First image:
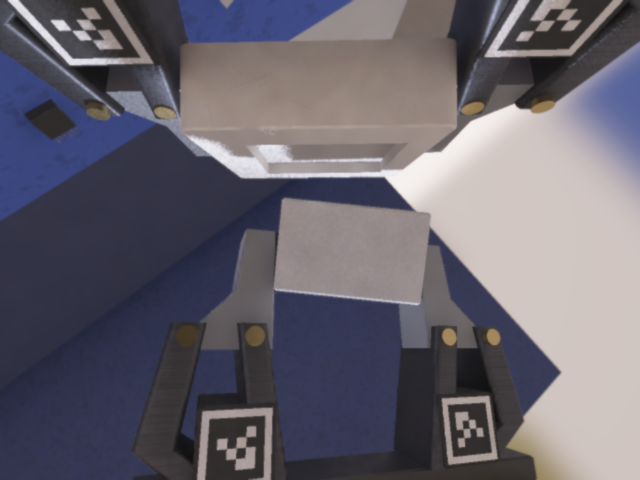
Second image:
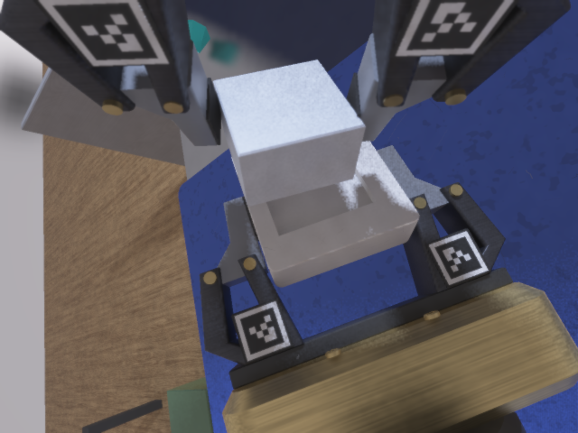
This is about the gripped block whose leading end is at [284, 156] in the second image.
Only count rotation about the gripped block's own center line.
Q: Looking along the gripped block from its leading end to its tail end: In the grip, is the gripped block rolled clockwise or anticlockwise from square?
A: clockwise
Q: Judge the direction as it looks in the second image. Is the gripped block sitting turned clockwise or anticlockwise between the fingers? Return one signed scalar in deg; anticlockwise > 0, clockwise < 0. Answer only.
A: 17
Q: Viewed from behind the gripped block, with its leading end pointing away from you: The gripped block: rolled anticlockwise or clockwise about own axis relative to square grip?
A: anticlockwise
